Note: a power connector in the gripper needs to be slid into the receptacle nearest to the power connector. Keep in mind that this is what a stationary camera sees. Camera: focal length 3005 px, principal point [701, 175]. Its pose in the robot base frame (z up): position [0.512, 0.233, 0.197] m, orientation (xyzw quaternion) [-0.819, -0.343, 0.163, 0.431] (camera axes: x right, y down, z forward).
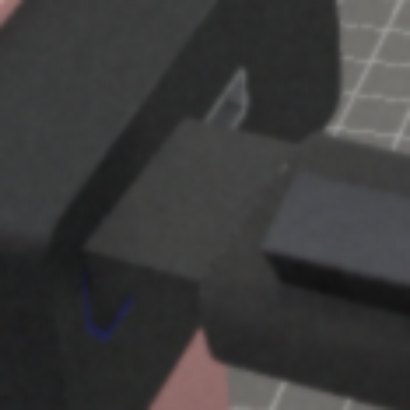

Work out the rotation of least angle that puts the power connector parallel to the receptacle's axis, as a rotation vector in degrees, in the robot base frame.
[-1, 2, 10]
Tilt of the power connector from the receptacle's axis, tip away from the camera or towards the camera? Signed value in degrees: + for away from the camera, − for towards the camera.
+9
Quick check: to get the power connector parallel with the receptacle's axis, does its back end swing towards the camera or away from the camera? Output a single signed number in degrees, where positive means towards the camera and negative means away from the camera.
-9
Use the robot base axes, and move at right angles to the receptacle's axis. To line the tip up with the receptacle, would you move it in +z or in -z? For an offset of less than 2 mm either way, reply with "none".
-z
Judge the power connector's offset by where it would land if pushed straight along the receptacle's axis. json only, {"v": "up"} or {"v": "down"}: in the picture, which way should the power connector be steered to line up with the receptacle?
{"v": "down"}
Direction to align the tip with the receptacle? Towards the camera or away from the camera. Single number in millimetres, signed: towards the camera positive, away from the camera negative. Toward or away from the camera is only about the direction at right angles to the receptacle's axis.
-4.4
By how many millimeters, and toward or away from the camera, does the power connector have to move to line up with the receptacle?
4.4 mm away from the camera.
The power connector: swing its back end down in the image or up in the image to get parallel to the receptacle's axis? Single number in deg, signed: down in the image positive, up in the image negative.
-4
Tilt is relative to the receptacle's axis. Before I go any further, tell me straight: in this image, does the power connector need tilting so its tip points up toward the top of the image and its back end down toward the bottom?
No
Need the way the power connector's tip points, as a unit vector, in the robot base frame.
[-0.93, -0.36, -0.04]
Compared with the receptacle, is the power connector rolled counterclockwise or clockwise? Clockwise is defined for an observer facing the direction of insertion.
counterclockwise
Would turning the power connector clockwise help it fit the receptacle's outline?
Yes.
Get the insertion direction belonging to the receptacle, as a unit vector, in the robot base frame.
[-0.86, -0.51, 0.00]
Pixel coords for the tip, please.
[141, 212]
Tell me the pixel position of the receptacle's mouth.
[129, 257]
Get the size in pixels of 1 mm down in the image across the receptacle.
8.8
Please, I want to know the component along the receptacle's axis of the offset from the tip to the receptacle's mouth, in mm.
2.2 mm
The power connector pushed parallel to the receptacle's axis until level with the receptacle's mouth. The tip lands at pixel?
[123, 208]
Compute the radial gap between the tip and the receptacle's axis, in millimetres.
6.9 mm
